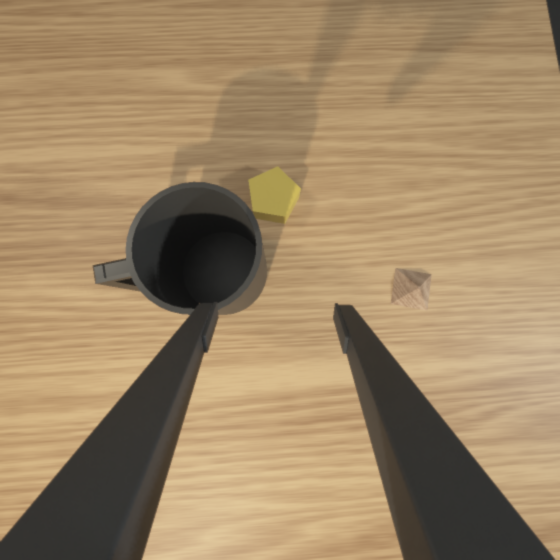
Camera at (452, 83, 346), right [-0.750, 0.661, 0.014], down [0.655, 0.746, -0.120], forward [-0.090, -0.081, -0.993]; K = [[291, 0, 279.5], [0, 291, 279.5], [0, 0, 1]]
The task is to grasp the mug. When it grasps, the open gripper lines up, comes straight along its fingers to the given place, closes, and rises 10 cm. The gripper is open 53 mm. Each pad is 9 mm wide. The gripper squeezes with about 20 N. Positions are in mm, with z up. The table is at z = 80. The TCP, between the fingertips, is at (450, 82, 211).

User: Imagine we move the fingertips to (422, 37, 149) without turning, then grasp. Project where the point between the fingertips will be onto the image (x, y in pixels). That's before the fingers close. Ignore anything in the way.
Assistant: (264, 236)

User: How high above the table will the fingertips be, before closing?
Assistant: 69 mm

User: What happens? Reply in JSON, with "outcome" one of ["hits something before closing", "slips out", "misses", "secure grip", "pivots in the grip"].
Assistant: {"outcome": "secure grip"}

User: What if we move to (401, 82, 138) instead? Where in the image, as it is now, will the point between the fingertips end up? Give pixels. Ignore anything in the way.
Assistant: (326, 267)

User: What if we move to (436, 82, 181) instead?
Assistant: (295, 294)

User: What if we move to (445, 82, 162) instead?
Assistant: (282, 305)

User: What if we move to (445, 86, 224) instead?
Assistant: (291, 309)
